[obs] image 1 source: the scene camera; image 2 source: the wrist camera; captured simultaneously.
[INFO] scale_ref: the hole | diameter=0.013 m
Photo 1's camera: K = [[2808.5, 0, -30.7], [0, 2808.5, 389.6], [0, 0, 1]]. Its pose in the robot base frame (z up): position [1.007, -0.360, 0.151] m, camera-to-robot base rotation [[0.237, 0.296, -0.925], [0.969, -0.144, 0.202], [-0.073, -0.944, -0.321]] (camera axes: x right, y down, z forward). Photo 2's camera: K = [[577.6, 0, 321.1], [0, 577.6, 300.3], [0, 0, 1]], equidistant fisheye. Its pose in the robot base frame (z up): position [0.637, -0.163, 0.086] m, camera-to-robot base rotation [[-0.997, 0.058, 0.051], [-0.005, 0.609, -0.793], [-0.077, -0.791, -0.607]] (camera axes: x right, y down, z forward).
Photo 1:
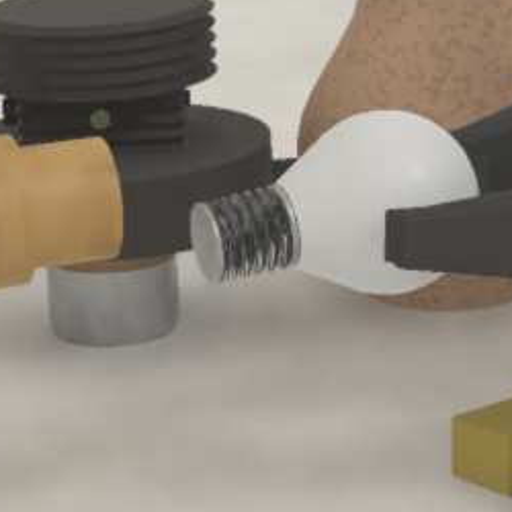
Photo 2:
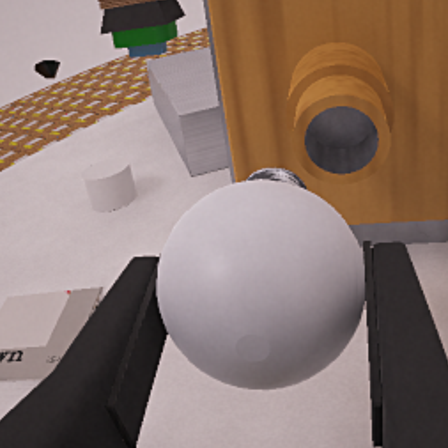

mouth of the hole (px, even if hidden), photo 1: [105, 197]
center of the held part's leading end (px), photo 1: [204, 244]
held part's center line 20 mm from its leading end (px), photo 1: [338, 213]
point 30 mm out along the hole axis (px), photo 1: [306, 170]
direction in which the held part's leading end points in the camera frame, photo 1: [-0.95, 0.23, -0.20]
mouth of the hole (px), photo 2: [341, 141]
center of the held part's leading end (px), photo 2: [274, 199]
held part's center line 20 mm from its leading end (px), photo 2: [265, 257]
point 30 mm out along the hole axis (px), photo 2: [347, 226]
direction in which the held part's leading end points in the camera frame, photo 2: [-0.01, -0.54, 0.84]
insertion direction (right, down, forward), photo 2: [0.01, -0.61, 0.79]
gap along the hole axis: 10.5 mm
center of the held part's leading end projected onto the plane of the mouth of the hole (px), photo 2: [278, 172]
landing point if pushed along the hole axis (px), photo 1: [131, 254]
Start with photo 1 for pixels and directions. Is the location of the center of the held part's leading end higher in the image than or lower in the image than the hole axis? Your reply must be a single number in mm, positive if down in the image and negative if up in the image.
8.3
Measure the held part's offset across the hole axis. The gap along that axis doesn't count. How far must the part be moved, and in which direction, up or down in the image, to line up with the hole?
8.3 mm up
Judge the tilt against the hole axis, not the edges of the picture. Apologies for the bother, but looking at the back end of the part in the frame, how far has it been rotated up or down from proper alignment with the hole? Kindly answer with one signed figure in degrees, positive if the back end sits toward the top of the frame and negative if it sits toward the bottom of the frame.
+5°
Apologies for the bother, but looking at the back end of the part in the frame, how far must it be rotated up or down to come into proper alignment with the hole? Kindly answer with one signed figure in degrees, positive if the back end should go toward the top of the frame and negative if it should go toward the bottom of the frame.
-5°
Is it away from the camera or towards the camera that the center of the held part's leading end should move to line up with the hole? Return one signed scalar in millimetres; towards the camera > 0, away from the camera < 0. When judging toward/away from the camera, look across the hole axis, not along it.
-9.7
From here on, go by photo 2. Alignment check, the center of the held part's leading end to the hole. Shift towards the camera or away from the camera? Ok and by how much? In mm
6.8 mm towards
